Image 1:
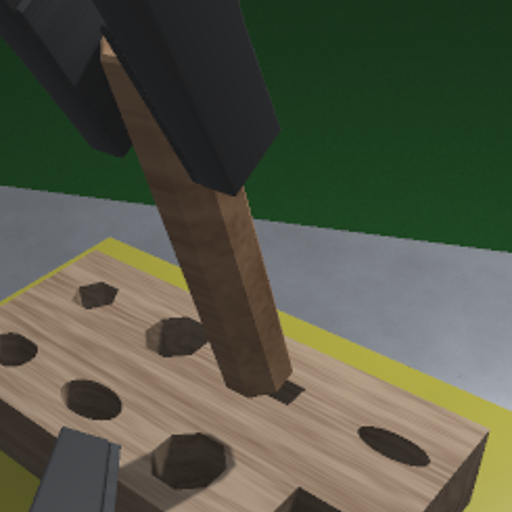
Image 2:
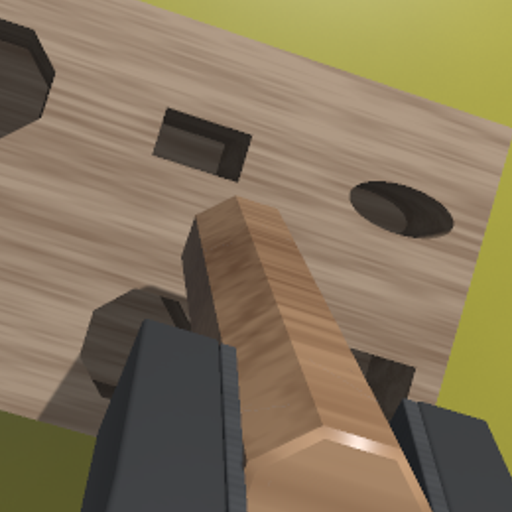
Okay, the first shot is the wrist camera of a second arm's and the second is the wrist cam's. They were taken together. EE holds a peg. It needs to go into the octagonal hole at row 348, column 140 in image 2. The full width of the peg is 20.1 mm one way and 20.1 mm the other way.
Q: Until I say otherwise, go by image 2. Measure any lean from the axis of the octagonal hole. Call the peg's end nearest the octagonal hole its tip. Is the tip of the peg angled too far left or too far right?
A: Too far right
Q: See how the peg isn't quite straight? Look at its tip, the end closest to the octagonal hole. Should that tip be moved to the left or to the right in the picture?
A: Left
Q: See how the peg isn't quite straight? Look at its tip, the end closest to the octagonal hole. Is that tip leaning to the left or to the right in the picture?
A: Right
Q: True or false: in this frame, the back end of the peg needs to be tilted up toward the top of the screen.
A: True
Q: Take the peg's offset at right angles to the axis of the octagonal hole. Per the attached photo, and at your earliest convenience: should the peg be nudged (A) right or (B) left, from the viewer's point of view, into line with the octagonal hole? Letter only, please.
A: B
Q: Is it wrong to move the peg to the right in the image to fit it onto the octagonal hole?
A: Yes
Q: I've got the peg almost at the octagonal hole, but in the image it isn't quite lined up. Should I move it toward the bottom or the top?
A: bottom
